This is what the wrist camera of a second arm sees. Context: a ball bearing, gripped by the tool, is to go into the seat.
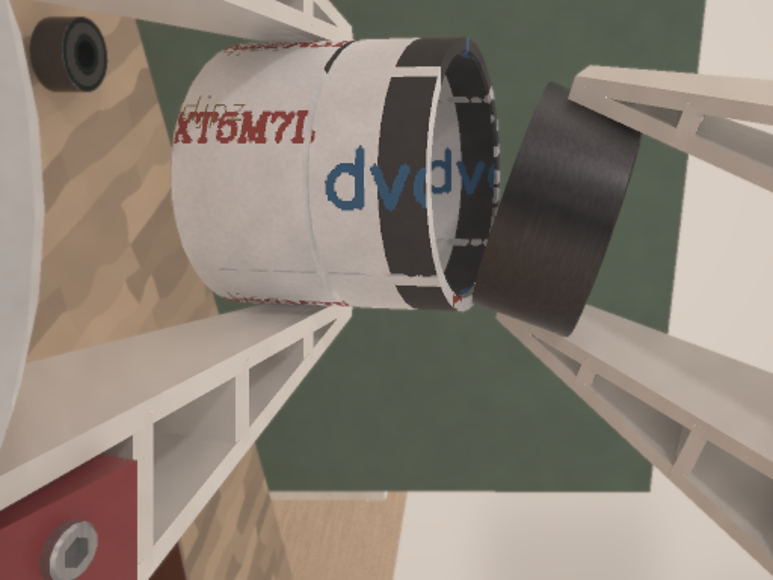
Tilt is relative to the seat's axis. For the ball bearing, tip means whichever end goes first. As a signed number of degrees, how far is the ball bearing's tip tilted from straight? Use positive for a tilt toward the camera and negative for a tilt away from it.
+8°
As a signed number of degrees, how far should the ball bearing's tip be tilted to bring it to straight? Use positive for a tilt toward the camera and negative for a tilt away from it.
-8°
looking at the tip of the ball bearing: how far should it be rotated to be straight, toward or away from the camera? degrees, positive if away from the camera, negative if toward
+8°
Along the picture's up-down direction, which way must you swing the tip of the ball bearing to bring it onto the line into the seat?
Downward
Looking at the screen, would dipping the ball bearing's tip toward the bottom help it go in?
Yes
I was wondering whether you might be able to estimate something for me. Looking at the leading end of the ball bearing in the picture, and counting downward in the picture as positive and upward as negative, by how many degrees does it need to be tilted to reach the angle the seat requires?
+19°
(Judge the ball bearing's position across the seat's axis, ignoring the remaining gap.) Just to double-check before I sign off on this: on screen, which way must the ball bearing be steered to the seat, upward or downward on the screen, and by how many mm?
Upward, 3.0 mm
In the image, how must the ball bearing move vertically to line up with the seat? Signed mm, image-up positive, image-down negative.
+3.0 mm
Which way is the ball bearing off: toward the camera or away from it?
Away from the camera, 2.5 mm.
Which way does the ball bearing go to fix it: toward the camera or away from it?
Toward the camera, 2.5 mm.
